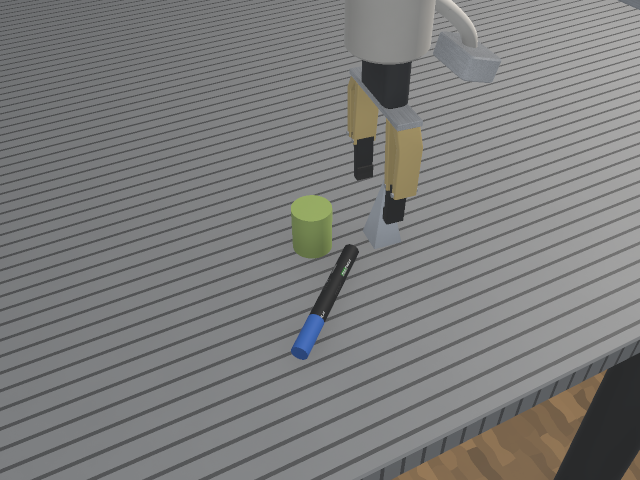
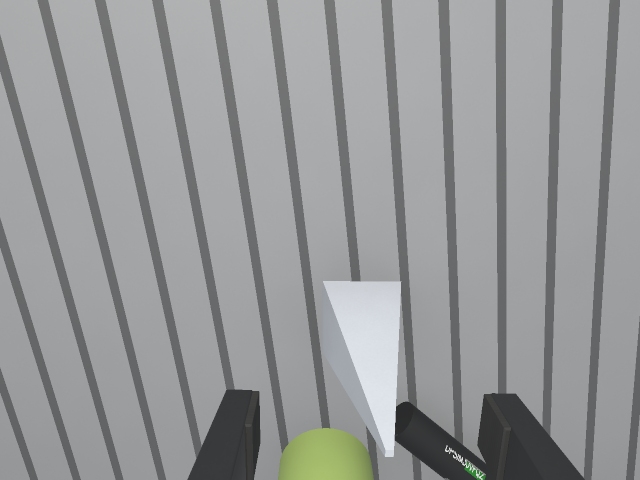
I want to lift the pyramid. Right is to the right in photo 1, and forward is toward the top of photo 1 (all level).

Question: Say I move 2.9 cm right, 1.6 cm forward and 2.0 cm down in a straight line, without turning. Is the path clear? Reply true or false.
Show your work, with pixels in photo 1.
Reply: Path of the gripper's tip: [377, 197] to [402, 202]
Height above the table: 5.4 cm to 3.3 cm
Nothing is in the way.
Answer: true
